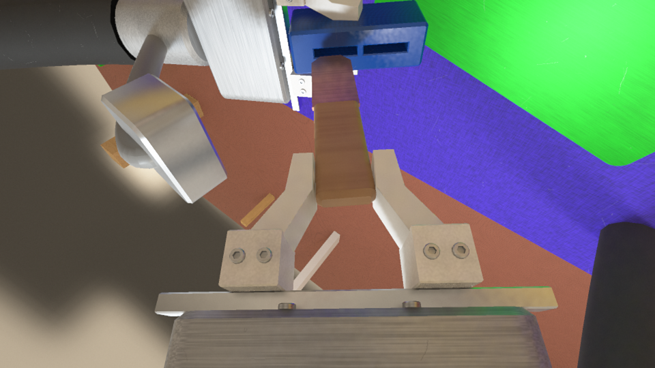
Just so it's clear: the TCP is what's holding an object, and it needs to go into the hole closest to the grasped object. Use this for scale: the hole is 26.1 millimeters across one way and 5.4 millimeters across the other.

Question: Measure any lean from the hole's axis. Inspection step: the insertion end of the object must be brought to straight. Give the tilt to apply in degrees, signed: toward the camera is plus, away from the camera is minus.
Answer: 2°
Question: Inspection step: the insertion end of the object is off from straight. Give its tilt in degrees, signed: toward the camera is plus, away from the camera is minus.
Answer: -2°
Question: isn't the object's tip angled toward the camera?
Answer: no
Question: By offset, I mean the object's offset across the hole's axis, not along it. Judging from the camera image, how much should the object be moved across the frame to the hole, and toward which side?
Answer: 3.4 mm toward the right
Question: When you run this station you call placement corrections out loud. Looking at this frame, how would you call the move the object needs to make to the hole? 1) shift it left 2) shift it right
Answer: 2
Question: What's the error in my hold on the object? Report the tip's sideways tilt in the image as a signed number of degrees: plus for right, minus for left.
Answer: -2°
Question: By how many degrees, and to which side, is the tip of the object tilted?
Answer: 2° to the left
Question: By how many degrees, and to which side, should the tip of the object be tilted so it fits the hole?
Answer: 2° to the right
